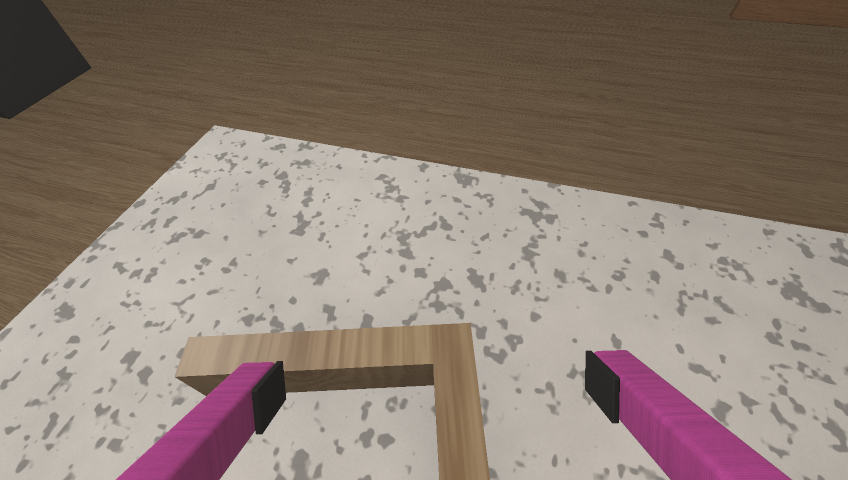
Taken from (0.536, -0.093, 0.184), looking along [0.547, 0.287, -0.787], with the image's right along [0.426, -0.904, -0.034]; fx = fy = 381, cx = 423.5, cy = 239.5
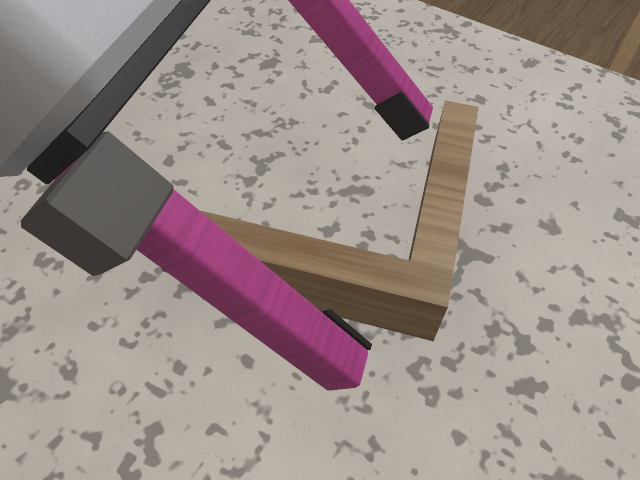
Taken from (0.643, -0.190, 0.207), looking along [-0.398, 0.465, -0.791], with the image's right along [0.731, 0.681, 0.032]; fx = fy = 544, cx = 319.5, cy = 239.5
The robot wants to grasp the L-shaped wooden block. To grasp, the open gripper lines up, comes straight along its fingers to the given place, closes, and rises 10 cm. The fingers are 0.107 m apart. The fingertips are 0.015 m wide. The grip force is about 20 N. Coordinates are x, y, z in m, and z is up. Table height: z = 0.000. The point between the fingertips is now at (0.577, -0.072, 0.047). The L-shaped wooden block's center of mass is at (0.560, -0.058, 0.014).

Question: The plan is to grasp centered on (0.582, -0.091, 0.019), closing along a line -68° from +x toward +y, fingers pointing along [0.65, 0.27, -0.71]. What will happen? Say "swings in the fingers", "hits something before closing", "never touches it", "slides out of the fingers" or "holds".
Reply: holds
